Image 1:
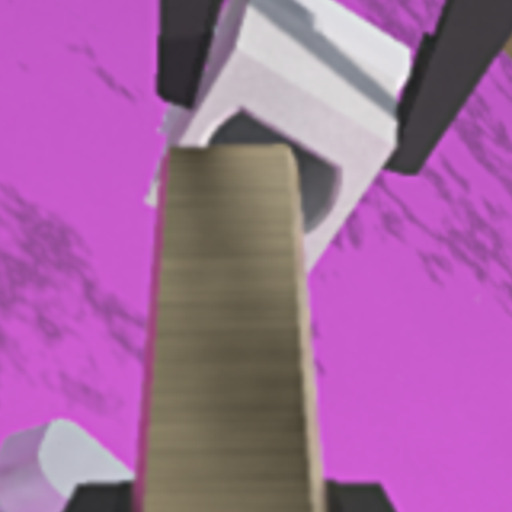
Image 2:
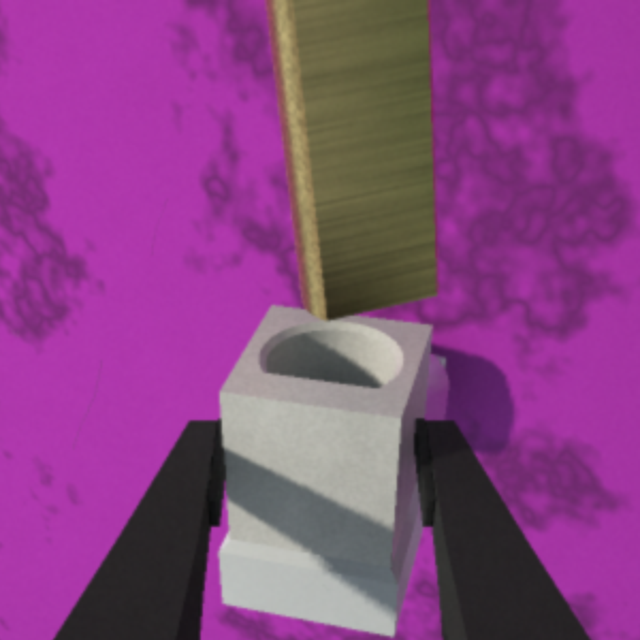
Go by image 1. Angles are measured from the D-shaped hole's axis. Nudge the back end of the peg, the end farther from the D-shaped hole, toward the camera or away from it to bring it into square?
Toward the camera
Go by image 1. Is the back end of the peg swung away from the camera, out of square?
Yes
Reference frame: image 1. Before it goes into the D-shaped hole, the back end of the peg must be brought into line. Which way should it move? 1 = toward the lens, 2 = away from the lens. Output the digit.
1
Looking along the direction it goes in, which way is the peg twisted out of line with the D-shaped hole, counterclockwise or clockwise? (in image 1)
It's twisted 31° counterclockwise out of line.
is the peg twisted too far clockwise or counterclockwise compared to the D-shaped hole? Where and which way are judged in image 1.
counterclockwise
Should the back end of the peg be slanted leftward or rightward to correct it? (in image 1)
It should be slanted leftward.
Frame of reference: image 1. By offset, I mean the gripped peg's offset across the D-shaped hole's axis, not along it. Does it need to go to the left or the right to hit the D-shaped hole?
right
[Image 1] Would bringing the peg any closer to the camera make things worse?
Yes
